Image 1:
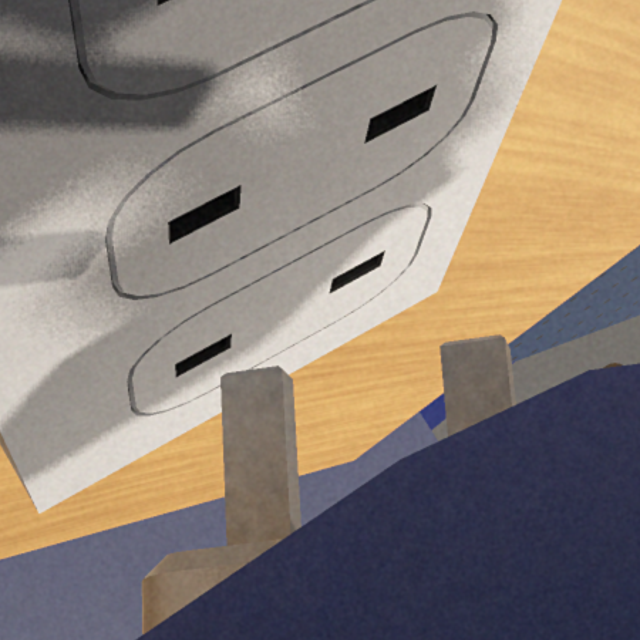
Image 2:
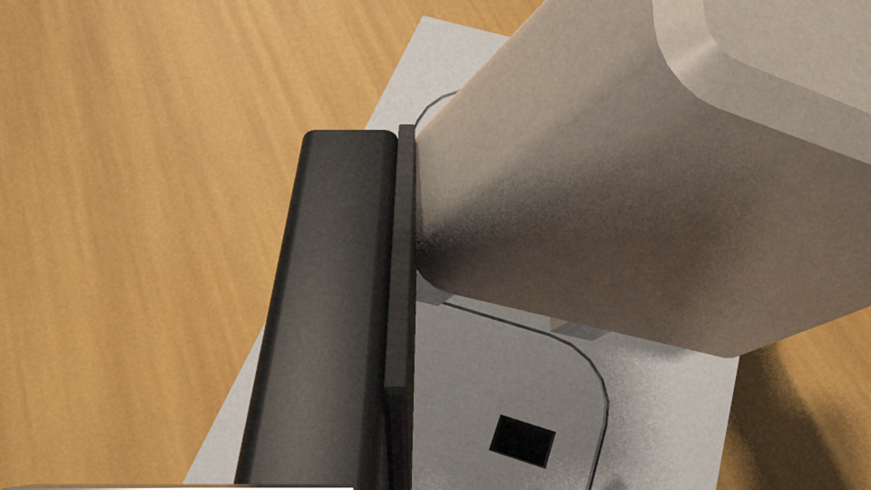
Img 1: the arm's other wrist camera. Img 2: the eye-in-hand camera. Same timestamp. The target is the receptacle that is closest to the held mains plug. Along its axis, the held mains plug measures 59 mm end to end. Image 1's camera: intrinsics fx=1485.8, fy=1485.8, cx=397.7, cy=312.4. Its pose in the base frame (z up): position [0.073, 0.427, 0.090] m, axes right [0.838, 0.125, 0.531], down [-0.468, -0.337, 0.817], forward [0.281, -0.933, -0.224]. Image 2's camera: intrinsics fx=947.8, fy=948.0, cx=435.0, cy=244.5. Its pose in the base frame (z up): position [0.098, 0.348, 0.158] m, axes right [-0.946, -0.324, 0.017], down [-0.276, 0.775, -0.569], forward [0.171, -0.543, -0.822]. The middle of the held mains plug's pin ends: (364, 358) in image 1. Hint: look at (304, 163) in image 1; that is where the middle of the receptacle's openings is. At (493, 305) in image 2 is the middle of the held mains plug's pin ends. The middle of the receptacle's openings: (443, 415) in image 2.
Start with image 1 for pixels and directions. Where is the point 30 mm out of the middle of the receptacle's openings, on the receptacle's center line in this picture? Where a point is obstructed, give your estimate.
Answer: (473, 423)
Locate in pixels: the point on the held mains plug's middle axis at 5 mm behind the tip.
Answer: (368, 407)
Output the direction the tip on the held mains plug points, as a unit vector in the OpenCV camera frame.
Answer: [-0.08, -0.94, 0.34]
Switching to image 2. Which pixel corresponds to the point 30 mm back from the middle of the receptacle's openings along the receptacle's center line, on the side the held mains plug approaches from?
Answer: (450, 298)
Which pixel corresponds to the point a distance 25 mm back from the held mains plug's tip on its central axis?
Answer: (618, 227)
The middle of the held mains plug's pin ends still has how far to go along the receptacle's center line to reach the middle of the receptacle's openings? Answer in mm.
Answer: 17.9 mm
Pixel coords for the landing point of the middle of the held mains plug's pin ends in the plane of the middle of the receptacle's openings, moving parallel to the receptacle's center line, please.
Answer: (485, 371)
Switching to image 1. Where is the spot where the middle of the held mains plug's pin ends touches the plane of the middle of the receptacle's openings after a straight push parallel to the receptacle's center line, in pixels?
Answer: (271, 212)
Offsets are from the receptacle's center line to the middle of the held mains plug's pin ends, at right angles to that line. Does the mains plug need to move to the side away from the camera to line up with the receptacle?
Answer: No
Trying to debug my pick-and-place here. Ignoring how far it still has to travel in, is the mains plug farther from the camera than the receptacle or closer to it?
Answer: Farther
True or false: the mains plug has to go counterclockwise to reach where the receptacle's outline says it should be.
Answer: False.
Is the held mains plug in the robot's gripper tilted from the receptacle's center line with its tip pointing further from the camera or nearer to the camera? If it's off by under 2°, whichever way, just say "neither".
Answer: further
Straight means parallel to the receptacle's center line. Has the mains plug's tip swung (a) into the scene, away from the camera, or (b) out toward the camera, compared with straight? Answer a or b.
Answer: a
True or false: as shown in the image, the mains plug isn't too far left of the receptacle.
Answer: False
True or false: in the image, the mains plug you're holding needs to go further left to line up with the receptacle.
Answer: False
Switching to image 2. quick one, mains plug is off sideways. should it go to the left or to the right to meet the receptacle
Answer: to the left
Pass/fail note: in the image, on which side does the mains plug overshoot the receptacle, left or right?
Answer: Right
